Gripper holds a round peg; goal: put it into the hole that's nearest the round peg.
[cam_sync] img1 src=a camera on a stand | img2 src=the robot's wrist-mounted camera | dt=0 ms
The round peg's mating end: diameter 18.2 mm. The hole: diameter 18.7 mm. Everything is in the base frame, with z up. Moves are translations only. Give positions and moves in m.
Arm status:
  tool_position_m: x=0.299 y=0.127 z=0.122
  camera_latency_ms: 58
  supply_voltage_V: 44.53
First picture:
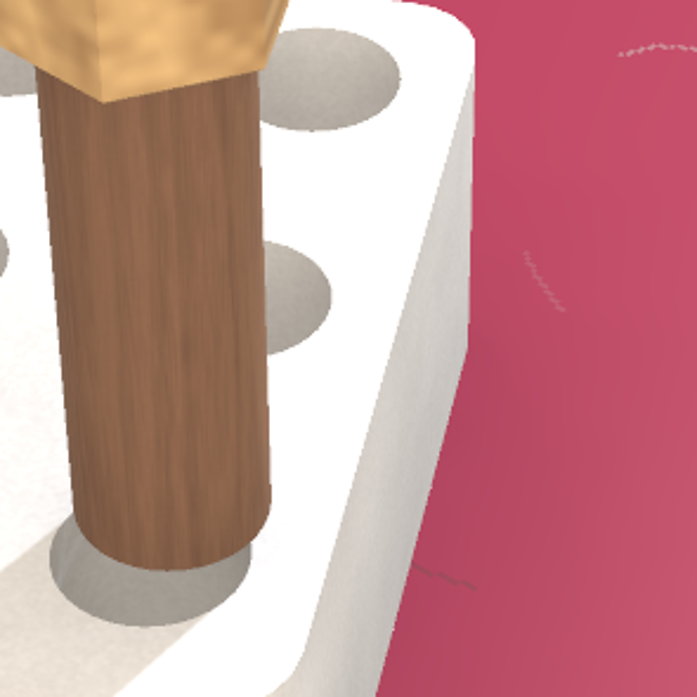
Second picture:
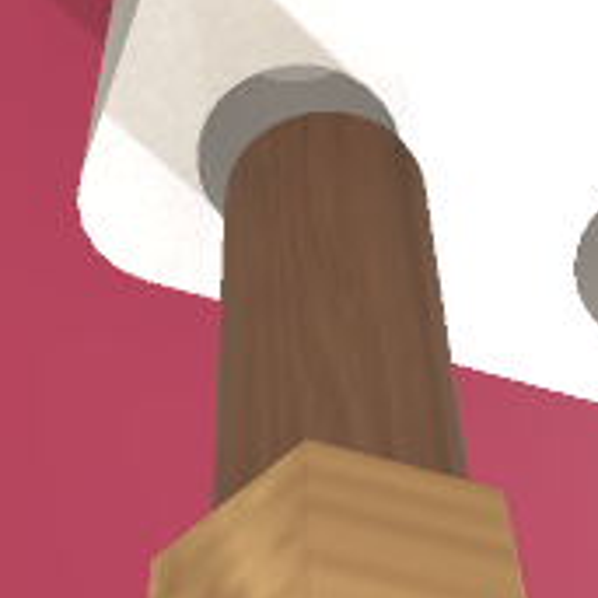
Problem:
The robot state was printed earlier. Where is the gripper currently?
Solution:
x=0.299 y=0.127 z=0.122
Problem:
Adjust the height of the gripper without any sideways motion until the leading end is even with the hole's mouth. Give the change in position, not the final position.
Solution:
x=0.000 y=0.000 z=-0.002
